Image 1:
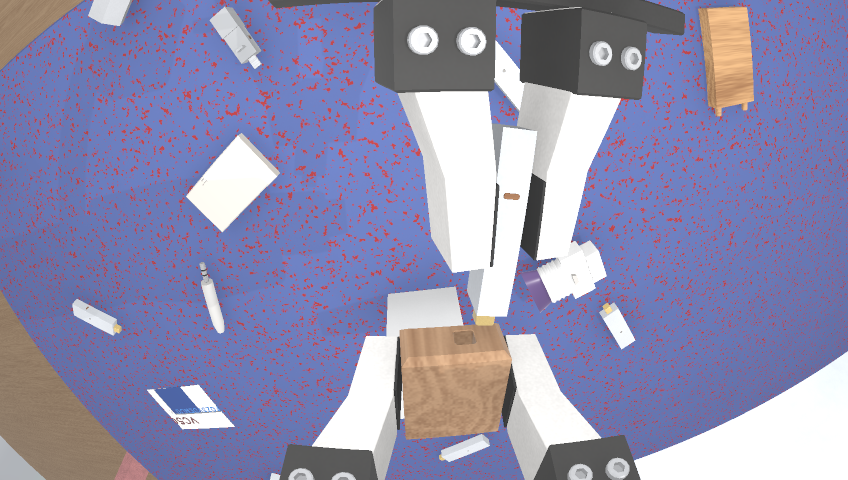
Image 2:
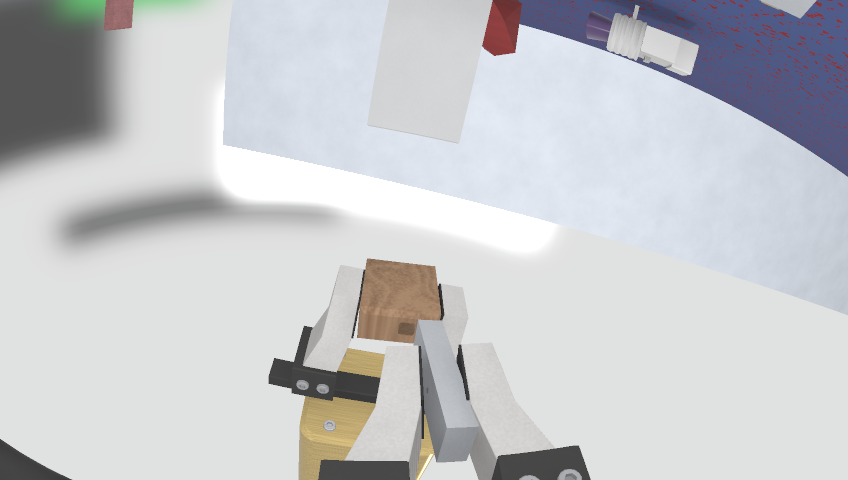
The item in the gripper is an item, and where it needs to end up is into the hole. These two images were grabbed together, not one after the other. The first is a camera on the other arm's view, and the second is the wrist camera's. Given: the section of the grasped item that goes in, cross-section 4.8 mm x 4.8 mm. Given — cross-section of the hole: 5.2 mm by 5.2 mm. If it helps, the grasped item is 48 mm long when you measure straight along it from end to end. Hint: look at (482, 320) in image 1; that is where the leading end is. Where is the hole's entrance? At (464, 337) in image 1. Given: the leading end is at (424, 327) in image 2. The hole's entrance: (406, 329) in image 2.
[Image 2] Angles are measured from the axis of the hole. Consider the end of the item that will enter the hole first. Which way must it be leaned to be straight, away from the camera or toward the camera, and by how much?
Toward the camera, 5°
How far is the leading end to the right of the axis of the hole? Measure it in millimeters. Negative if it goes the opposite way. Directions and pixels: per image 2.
5.6
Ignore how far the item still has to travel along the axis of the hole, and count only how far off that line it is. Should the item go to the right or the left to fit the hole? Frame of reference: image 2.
It should go to the left.
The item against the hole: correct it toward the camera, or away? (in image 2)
away
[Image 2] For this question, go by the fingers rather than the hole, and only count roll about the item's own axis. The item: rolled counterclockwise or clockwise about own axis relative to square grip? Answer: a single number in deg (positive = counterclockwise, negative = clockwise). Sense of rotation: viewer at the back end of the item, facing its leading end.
-9
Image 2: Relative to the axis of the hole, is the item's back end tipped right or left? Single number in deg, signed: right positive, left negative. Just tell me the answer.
7
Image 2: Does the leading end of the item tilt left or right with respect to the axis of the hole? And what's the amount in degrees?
Left, 7°
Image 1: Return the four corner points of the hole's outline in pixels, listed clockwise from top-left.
(452, 331), (472, 329), (476, 343), (455, 344)
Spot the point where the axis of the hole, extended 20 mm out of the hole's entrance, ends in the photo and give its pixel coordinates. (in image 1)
(469, 267)
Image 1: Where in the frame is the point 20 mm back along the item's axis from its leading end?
(495, 246)
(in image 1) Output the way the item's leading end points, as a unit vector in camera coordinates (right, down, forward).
[-0.08, 0.94, 0.34]
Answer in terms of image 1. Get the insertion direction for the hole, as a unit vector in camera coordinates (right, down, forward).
[0.00, 0.89, 0.45]
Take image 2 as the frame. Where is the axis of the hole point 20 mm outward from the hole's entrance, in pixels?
(407, 374)
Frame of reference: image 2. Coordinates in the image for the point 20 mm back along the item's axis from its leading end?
(435, 368)
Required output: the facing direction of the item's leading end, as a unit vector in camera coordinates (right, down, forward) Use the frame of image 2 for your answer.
[-0.16, -0.38, 0.91]
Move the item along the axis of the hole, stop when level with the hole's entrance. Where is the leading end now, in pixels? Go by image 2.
(423, 323)
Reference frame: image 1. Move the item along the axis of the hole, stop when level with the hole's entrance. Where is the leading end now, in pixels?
(482, 327)
